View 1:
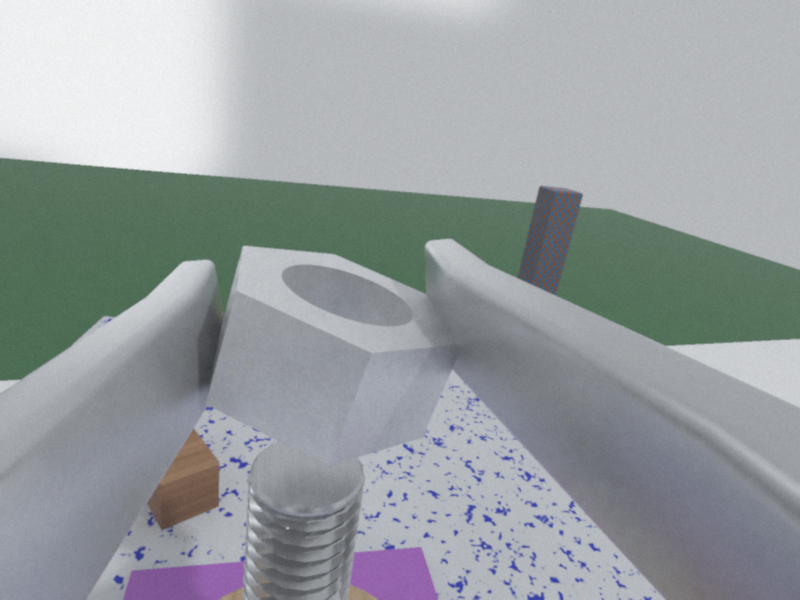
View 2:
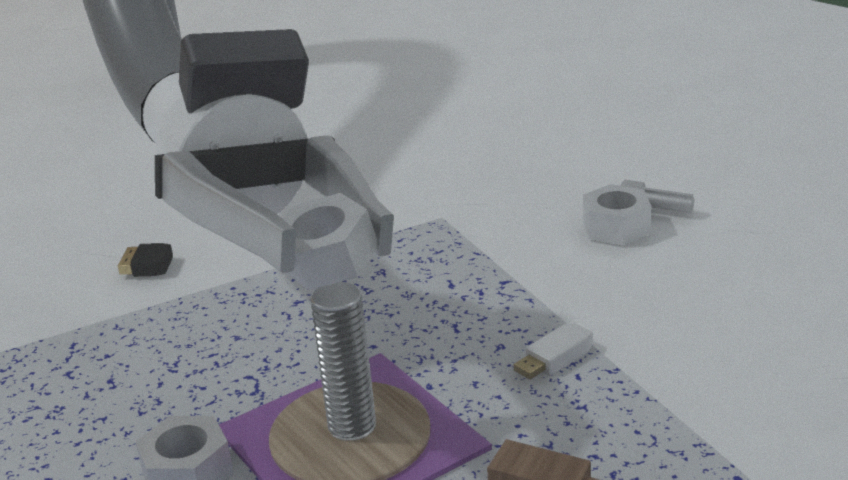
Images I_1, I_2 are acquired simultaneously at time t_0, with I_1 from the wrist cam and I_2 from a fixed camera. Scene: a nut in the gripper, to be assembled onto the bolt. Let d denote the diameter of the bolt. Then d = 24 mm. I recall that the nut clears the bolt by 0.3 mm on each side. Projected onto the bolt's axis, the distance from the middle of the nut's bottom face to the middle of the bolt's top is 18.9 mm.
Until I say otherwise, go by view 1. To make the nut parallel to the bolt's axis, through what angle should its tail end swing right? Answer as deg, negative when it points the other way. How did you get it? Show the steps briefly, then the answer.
Leading end at (316, 388)
20 mm back along its center line: (348, 295)
If it were straight, that would be at (325, 291)
The difference has a component of 23.4 px right
At about 5.64 px/mm, that's 23.4 / 5.64 = 4.1 mm
Its tail end leans asin(4.1 / 20) = 12° that way, so its leading end points left
=> -12
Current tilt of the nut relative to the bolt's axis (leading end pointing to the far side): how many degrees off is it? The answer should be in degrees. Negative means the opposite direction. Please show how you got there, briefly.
If it were straight, the nut would be seen about 58° from end-on
It's seen about 60° from end-on
Its tail end leans 60 - 58 = 2° to the far side, so its leading end points to the near side
=> -2
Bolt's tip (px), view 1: (308, 468)
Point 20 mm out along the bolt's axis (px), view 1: (316, 383)
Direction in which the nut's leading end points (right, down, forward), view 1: [-0.34, 0.89, 0.30]
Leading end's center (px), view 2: (331, 258)
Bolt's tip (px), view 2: (335, 294)
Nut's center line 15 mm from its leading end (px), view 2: (321, 232)
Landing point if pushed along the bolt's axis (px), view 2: (336, 294)
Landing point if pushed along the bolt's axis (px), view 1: (308, 467)
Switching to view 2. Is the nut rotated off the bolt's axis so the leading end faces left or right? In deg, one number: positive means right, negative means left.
11
